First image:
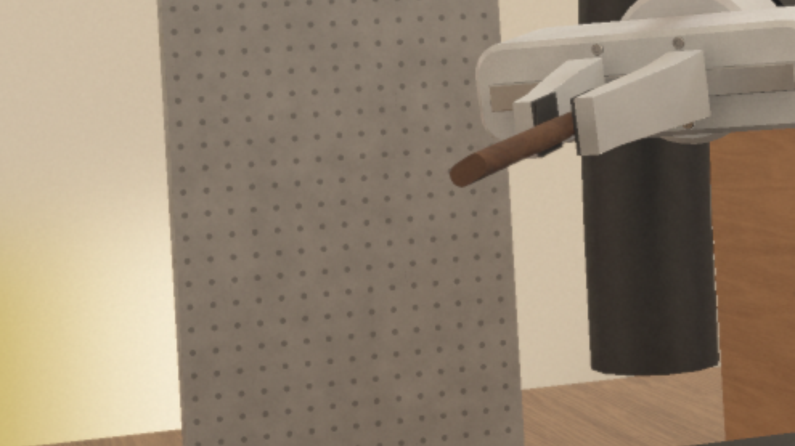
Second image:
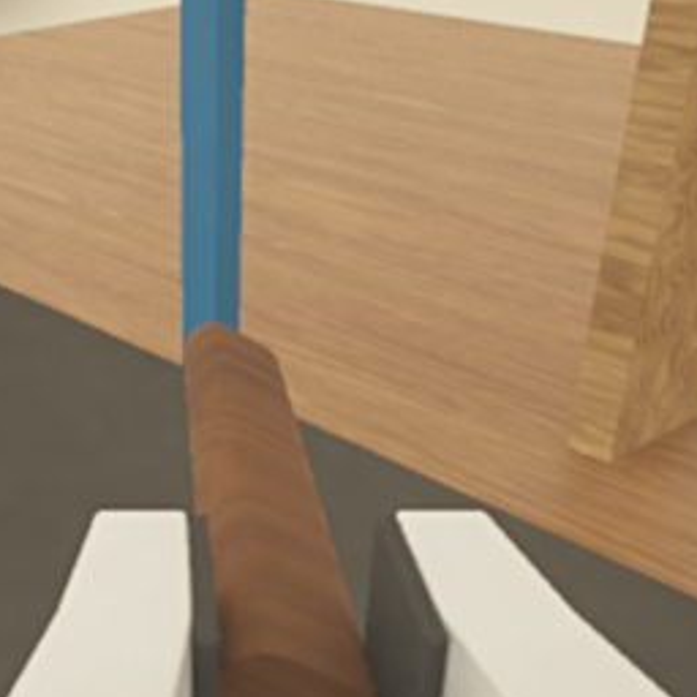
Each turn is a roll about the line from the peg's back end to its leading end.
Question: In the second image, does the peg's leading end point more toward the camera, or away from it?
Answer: Away
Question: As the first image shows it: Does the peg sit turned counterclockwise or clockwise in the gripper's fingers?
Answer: Counterclockwise
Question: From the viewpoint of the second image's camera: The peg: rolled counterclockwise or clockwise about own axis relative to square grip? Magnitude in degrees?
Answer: Clockwise, 28°
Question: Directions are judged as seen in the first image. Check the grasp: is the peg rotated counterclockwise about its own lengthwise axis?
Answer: Yes
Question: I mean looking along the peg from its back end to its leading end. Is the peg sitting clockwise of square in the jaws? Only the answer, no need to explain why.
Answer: Yes
